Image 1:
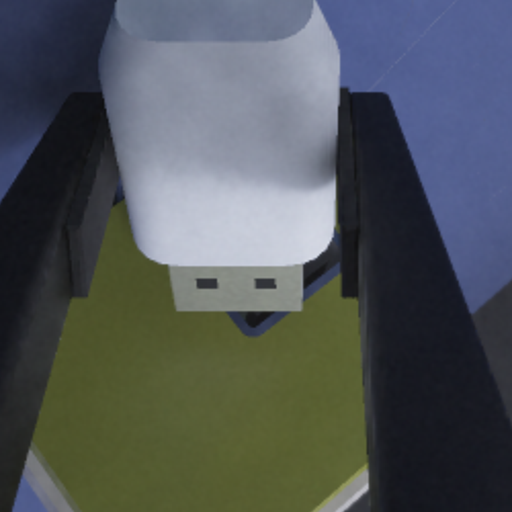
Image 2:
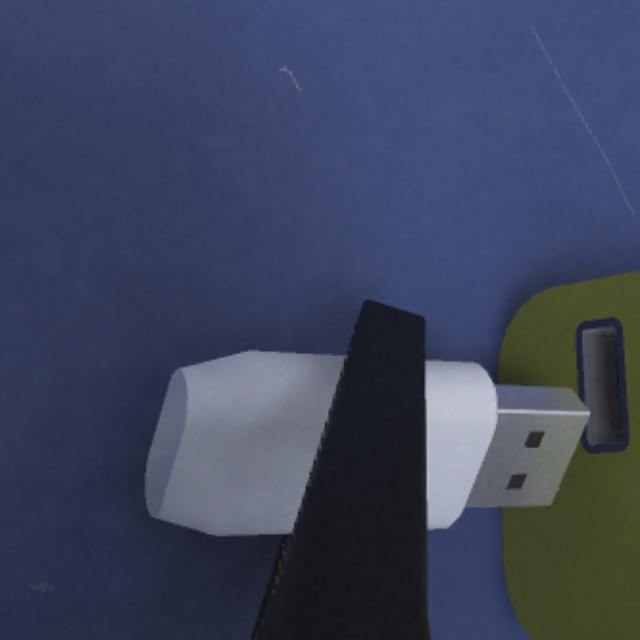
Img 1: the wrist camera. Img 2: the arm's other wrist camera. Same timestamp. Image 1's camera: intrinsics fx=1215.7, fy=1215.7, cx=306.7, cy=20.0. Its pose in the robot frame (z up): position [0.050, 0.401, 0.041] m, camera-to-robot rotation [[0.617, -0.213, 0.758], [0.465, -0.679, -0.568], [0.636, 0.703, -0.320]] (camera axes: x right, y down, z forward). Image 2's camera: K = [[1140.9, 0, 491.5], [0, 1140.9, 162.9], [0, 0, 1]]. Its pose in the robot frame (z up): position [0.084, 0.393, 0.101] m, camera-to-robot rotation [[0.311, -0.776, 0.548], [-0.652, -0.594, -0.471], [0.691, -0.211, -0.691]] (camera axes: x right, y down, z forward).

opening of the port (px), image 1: (284, 273)
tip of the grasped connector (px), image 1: (239, 290)
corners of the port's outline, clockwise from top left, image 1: (221, 291), (315, 219), (346, 256), (252, 330)
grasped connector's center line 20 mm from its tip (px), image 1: (229, 175)
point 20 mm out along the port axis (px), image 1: (307, 201)
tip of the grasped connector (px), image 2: (561, 446)
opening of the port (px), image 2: (601, 385)
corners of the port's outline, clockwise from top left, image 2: (581, 330), (615, 325), (623, 442), (587, 444)
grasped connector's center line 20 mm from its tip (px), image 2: (389, 445)
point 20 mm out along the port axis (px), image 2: (468, 380)
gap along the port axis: 7.0 mm
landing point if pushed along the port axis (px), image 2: (605, 446)
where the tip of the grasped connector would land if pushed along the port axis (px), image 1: (234, 312)
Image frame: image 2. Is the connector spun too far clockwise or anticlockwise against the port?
clockwise
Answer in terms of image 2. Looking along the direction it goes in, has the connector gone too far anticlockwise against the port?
No
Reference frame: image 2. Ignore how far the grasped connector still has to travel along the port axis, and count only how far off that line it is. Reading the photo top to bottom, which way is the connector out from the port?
Toward the bottom
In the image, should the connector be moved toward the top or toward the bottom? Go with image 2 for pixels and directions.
Top
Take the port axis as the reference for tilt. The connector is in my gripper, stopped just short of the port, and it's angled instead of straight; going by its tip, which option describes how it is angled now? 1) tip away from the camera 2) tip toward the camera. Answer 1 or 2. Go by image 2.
2
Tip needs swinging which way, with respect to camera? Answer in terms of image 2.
Away from the camera.
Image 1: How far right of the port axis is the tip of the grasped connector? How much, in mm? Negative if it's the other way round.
-3.8
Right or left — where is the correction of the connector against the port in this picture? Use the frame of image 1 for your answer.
Right
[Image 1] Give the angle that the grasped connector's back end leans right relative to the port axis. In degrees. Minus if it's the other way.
-9
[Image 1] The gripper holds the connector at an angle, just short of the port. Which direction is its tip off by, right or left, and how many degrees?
Right, 9 degrees
